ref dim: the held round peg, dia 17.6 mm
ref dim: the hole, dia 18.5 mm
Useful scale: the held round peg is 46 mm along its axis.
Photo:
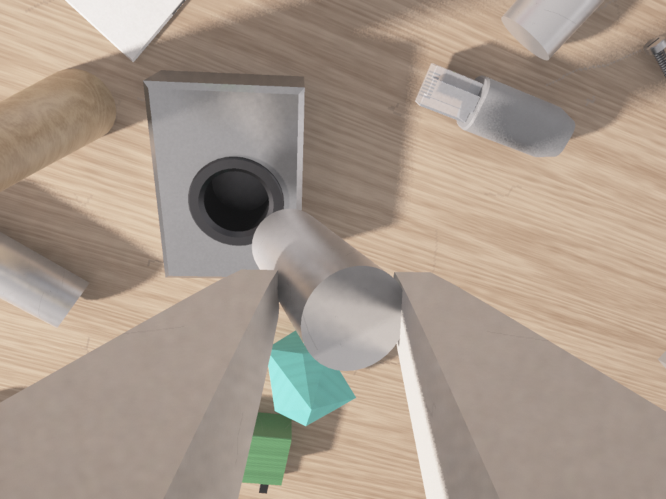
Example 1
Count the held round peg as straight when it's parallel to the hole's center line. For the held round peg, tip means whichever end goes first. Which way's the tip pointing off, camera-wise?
Away from the camera.
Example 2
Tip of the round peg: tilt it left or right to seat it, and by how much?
Right by 11.9°
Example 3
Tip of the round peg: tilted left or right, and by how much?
Left by 11.9°
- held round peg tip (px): (288, 245)
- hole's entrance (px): (236, 204)
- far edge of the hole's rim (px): (232, 233)
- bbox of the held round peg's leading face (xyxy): [252, 208, 323, 280]
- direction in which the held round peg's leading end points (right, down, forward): [-0.31, -0.26, 0.91]
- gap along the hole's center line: 27 mm
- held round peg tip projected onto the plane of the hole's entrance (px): (290, 203)
